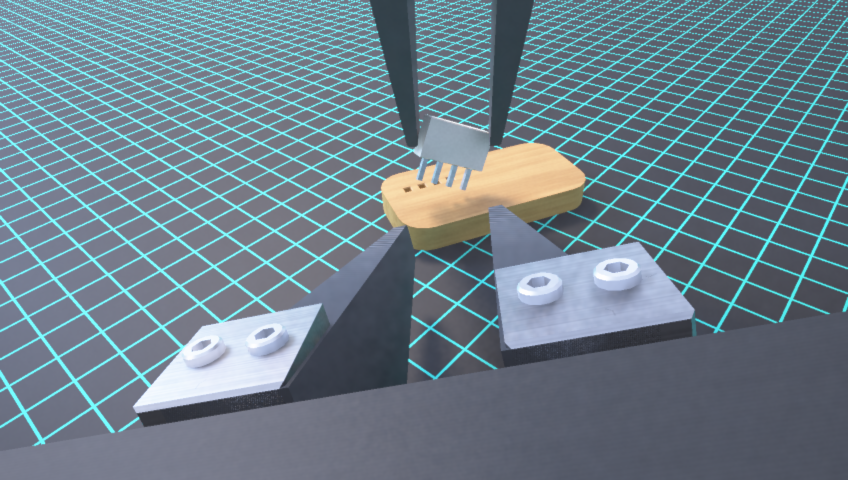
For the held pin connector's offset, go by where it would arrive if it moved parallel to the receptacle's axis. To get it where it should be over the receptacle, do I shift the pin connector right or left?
left

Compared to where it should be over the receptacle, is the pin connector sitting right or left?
right

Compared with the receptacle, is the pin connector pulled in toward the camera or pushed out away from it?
Pulled in

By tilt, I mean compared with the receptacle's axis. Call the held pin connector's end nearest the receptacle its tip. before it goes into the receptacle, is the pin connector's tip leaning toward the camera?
yes

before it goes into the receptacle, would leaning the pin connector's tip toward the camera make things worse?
yes

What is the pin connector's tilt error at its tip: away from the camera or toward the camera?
The tip is off by 22° toward the camera.

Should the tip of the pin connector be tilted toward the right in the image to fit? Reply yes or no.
yes
